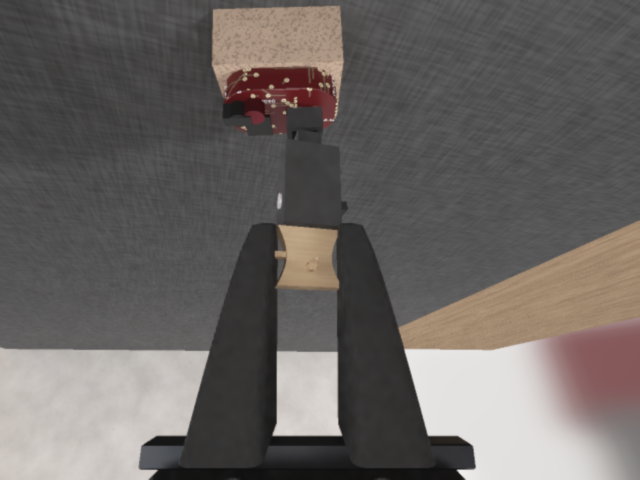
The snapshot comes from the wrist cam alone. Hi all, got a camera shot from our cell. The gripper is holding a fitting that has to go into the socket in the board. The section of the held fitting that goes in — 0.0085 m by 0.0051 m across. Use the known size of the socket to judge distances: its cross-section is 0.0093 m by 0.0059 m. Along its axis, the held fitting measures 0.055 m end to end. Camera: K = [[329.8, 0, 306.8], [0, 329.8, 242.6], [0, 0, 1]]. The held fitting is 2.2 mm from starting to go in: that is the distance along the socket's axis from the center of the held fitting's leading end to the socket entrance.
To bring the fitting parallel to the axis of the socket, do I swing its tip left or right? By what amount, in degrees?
2° left
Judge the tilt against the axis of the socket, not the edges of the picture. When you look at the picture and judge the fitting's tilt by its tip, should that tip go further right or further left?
The tip should go further left.
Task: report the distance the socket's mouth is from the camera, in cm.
12.8 cm
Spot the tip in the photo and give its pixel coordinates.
x=307, y=135
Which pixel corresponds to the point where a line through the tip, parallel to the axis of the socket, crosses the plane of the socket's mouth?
x=307, y=129
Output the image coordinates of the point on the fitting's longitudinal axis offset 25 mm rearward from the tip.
x=307, y=199
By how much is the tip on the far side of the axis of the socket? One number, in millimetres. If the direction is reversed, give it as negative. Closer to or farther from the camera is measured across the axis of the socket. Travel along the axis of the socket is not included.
-3
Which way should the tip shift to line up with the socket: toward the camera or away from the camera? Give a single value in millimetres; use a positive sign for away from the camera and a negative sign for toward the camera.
3
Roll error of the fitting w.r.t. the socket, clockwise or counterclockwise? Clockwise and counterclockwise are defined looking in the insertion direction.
clockwise
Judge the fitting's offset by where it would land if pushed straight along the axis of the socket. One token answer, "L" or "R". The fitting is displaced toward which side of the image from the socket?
R
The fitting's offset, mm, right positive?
1 mm
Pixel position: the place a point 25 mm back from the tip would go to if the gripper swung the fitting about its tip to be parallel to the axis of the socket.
x=310, y=199
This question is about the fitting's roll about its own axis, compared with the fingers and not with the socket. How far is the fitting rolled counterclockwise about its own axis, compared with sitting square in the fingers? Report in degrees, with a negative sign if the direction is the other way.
-15
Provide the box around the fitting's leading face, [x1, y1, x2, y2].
[295, 129, 320, 140]
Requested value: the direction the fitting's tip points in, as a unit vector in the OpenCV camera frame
[0.00, -0.96, 0.28]
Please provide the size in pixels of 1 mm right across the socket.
2.7
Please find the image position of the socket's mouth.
x=304, y=135
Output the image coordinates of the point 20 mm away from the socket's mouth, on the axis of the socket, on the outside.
x=306, y=184
